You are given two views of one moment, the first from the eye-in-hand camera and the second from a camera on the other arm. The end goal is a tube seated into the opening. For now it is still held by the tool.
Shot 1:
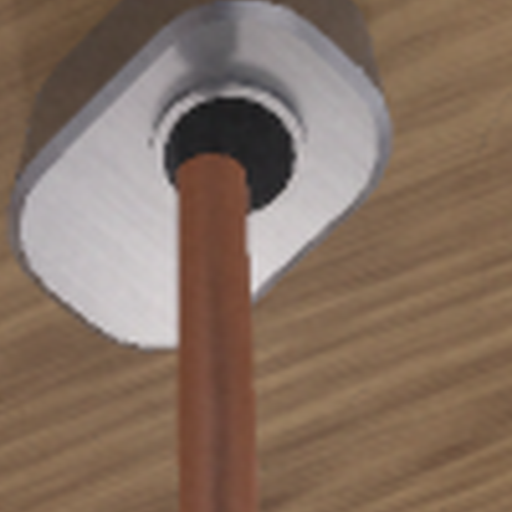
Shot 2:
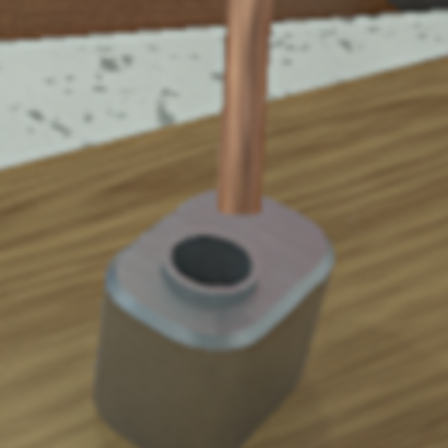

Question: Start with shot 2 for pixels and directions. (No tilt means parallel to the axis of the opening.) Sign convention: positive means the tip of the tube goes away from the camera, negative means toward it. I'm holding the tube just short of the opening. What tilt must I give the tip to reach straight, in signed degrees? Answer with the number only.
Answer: 23
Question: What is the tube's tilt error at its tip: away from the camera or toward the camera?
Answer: The tip is off by 23° toward the camera.
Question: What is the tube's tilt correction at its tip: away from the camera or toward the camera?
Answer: The tip needs 23° away from the camera.
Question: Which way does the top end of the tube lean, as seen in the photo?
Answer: Left
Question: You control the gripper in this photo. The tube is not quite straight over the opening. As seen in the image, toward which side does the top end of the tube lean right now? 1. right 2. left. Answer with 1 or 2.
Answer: 2
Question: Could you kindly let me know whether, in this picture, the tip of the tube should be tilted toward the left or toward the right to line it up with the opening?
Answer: The tip should be tilted toward the left.
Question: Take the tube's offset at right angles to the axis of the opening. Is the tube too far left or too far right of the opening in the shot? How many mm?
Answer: Right, 3.0 mm
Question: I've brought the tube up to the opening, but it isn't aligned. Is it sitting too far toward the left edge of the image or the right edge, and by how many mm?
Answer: The right edge, 3.0 mm
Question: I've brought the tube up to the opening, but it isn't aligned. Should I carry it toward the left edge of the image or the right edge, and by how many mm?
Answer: The left edge, 3.0 mm
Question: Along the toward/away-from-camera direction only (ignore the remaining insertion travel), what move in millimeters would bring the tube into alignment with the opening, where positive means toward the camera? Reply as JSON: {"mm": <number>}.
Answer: {"mm": -2.8}
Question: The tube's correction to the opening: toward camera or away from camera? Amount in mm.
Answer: Away from camera, 2.8 mm.
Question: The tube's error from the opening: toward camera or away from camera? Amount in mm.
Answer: Toward camera, 2.8 mm.
